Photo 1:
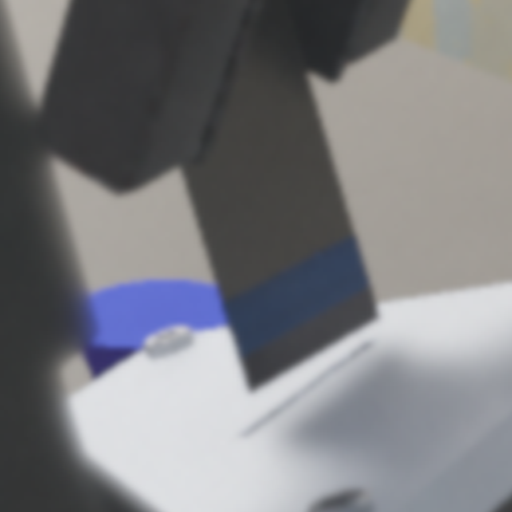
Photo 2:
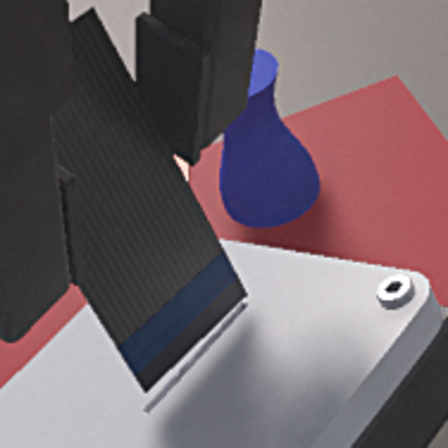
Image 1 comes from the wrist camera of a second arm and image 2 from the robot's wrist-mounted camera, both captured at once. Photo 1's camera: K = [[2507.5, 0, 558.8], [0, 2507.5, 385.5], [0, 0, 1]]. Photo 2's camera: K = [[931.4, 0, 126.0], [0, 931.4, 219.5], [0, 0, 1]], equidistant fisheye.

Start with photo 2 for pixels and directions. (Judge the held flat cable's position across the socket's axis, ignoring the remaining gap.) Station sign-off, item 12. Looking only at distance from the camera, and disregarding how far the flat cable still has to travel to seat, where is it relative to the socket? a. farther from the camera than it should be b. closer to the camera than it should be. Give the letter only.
b
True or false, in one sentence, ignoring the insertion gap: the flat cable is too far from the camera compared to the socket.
False, it is not too far from the camera.
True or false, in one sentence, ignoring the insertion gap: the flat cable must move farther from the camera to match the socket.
True, it must move farther from the camera.
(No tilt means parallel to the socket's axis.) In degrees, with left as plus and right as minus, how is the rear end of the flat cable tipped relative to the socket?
-3°
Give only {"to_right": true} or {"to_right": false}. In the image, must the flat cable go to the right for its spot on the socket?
{"to_right": false}
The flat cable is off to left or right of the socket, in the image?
Right
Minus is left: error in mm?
1.5 mm
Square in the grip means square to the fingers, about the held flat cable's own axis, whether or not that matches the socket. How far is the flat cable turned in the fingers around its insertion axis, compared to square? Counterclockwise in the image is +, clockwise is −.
-3°
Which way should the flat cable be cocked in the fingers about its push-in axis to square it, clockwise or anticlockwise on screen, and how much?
anticlockwise, 3°
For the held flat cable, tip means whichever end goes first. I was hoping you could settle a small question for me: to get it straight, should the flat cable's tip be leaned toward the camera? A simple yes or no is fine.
No
